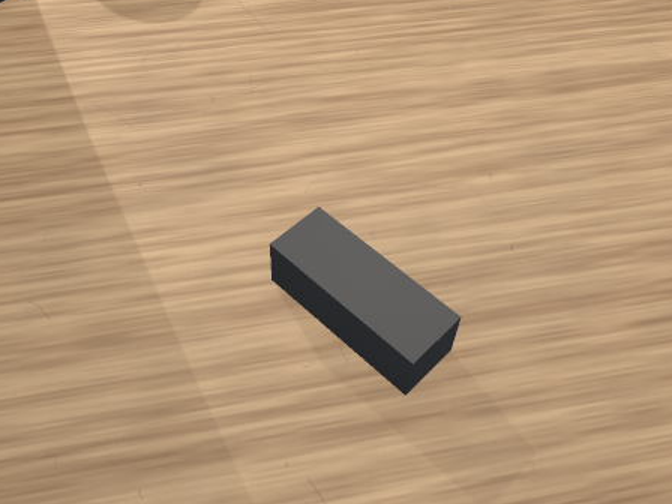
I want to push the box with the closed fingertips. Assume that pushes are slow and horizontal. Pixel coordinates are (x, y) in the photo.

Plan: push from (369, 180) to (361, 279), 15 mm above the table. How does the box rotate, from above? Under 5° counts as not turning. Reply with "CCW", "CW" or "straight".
CCW
